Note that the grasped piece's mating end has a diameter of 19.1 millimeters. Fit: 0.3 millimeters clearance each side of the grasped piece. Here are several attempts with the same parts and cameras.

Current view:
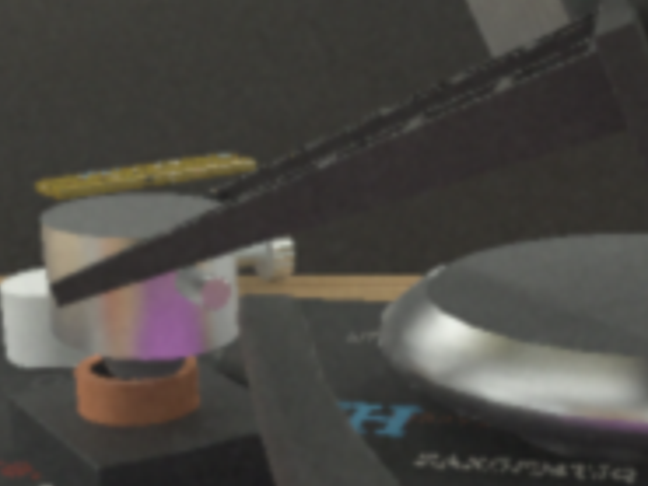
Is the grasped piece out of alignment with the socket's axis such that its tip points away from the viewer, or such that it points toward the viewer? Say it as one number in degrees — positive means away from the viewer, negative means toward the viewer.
0
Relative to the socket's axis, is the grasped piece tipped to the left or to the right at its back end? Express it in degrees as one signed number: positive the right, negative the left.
0
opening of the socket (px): (136, 365)

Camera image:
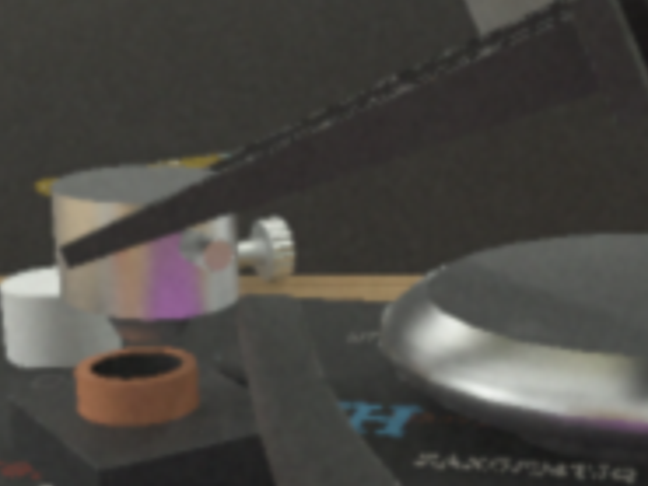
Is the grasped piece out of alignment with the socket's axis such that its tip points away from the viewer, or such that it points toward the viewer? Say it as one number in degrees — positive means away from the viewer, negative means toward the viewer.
0
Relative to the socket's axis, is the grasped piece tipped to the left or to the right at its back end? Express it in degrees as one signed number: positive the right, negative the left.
0
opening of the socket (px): (136, 365)

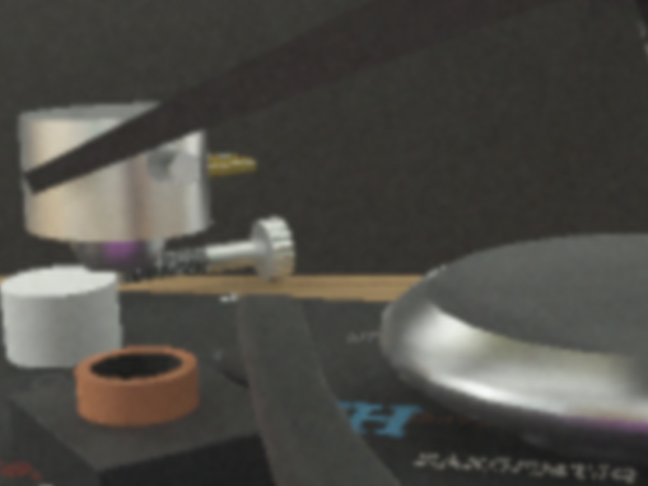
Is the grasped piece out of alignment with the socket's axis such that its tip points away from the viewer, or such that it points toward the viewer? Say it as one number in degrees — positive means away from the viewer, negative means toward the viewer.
-3
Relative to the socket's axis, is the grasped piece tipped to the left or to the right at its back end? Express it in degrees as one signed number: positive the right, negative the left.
1
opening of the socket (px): (136, 365)

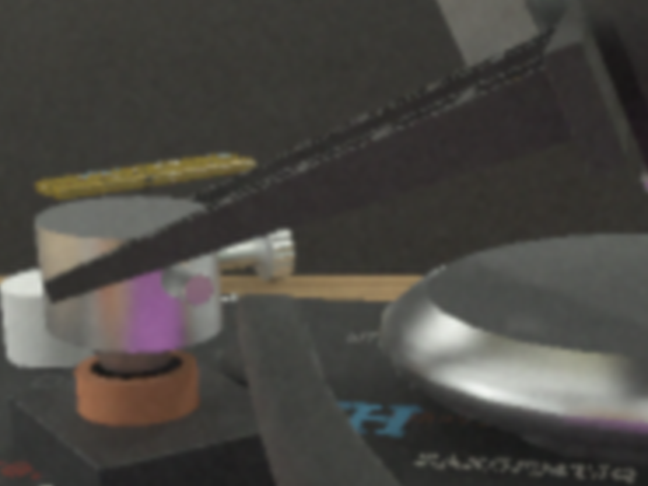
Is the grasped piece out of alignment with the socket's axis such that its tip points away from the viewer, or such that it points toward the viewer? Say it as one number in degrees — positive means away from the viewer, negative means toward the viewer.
0
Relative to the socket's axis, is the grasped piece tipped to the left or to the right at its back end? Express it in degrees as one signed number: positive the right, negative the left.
0
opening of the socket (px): (136, 365)
